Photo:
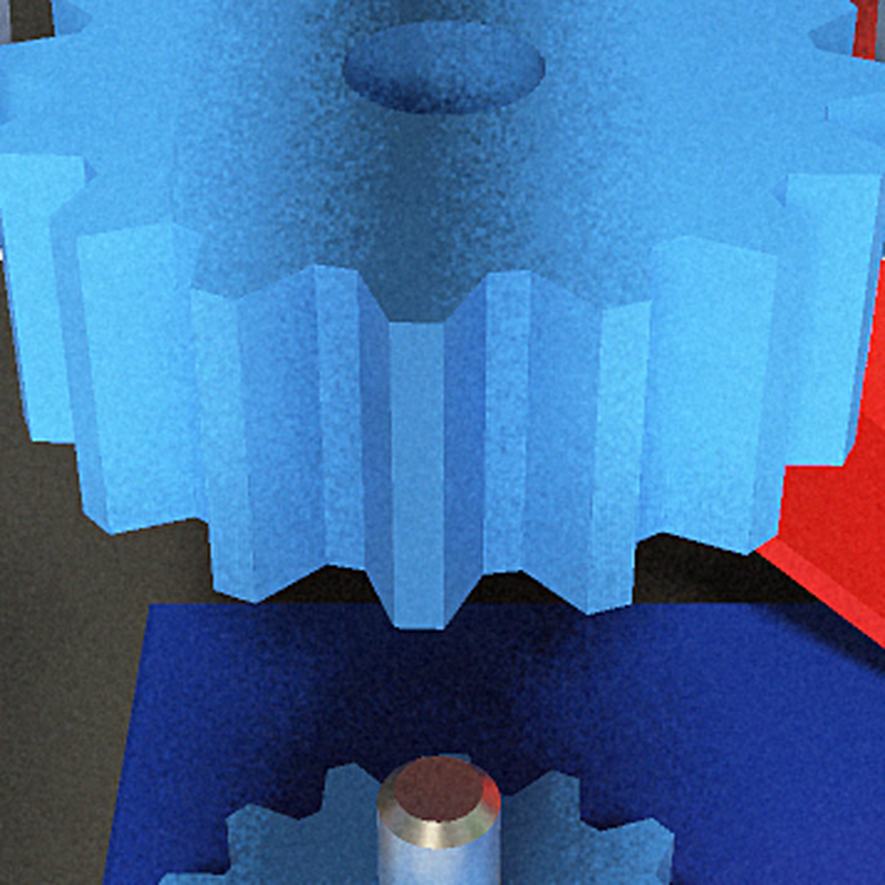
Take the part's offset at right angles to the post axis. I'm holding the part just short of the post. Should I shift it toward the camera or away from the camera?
I should shift it away from the camera.
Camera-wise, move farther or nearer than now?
Farther
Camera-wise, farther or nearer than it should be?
Nearer
